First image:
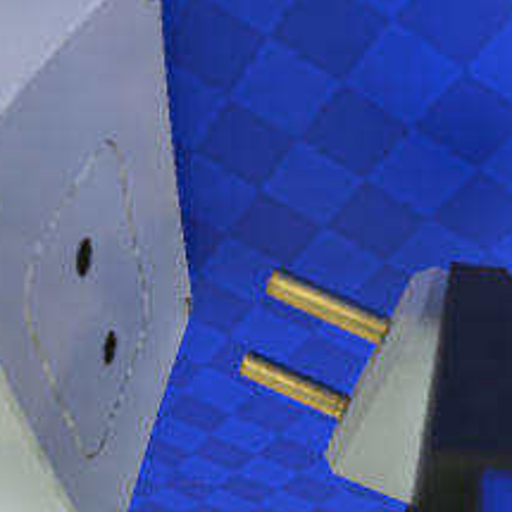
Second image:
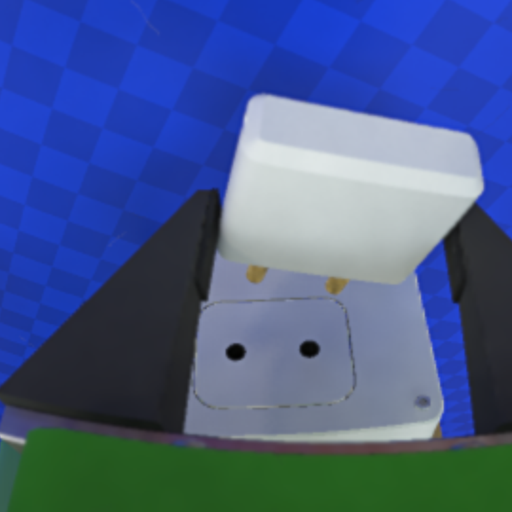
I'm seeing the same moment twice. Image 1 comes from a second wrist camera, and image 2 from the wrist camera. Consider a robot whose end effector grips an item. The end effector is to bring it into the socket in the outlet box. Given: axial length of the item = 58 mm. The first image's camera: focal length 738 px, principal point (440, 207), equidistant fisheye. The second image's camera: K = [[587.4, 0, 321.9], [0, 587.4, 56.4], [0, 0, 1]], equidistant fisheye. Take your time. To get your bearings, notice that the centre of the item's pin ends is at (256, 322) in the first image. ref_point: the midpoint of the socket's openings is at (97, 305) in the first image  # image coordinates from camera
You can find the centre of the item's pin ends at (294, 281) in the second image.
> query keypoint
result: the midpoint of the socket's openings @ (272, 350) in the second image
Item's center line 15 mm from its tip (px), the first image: (347, 363)
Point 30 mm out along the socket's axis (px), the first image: (302, 335)
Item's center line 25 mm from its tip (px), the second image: (321, 234)
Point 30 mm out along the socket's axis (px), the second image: (262, 289)
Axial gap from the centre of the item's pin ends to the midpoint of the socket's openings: 21.8 mm
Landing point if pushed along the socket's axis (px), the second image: (298, 326)
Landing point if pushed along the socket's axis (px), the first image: (121, 302)
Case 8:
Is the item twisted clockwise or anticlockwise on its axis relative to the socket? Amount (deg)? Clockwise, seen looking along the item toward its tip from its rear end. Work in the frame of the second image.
5 degrees clockwise
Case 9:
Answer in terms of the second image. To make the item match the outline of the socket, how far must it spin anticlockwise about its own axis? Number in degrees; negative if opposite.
5
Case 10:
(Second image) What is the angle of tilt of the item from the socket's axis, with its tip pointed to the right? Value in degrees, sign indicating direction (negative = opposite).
-13
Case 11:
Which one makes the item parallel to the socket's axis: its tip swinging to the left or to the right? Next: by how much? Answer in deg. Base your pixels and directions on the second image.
13 degrees right
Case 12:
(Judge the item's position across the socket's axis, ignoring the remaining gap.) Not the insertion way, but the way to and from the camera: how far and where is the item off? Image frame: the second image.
6.7 mm too far from the camera
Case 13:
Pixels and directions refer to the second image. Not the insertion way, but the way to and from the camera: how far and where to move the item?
6.7 mm closer to the camera
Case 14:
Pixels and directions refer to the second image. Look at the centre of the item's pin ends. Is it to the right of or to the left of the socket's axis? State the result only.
Right
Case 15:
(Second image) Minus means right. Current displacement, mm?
-7.3 mm
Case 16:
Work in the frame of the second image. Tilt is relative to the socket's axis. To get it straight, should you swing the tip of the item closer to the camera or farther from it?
closer
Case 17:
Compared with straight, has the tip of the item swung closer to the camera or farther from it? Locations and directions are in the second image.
farther
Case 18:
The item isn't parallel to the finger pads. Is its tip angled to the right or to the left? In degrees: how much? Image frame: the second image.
15 degrees left
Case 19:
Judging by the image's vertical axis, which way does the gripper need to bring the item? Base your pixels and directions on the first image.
Down
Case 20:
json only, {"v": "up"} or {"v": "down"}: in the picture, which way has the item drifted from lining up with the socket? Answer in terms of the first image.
{"v": "up"}
